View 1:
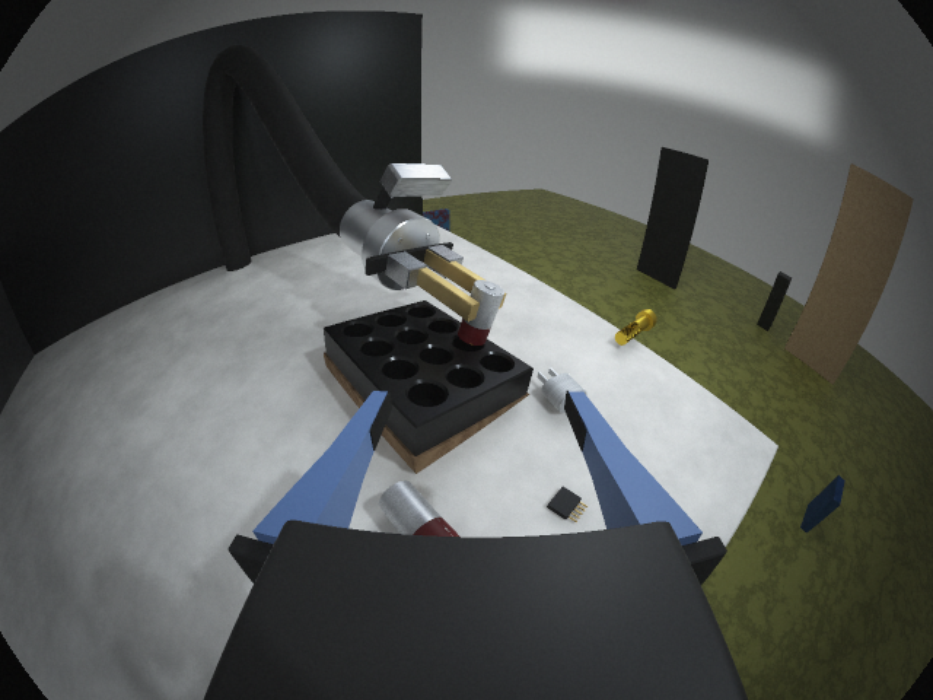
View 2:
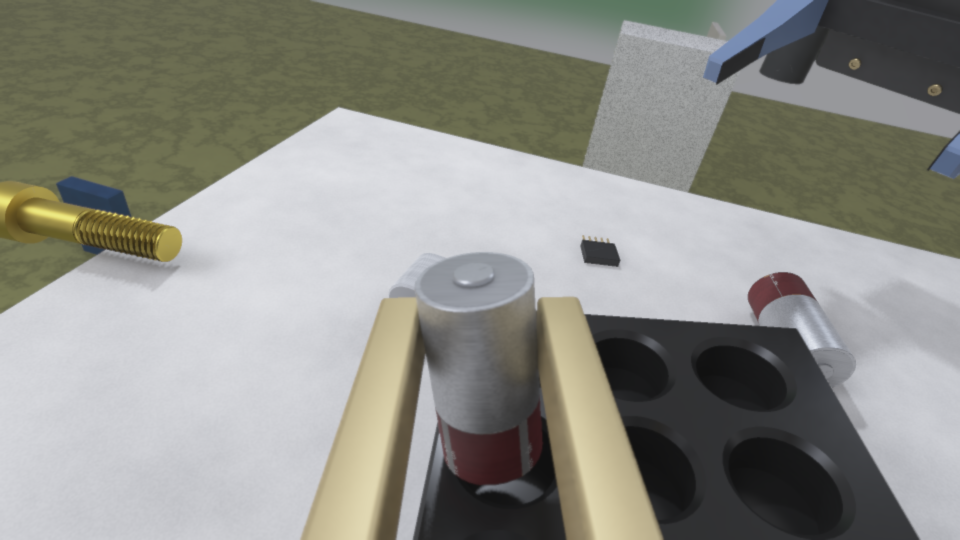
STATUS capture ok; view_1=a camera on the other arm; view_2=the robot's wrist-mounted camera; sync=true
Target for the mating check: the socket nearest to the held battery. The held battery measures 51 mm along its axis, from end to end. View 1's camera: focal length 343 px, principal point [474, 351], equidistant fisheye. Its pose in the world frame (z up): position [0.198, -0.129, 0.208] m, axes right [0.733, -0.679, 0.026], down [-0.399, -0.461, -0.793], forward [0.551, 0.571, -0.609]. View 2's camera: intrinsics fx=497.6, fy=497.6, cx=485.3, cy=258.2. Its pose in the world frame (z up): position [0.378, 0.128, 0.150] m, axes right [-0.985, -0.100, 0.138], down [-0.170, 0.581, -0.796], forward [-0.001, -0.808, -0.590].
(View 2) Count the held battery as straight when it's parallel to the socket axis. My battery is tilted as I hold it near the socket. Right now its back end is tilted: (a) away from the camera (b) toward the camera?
a
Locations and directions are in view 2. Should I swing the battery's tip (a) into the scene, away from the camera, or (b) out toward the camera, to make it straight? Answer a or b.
a
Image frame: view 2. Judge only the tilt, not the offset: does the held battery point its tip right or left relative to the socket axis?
right
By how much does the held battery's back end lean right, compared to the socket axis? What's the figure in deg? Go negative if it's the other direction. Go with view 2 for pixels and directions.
-5.5
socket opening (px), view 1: [467, 342]
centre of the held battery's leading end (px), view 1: [471, 337]
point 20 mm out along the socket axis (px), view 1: [470, 321]
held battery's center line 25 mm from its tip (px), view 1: [480, 313]
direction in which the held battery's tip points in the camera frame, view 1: [-0.30, 0.79, 0.54]
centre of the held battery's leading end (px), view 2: [492, 444]
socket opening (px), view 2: [508, 452]
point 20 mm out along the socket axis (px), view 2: [510, 404]
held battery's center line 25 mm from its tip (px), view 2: [484, 368]
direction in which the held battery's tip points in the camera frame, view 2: [0.09, 0.89, 0.45]
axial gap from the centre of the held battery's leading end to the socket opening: 3.6 mm
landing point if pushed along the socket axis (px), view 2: [492, 452]
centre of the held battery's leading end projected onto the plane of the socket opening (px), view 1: [471, 340]
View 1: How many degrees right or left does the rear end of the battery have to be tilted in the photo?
10.2° left.
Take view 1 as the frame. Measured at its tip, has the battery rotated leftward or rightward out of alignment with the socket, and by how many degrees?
Leftward, 10.2°
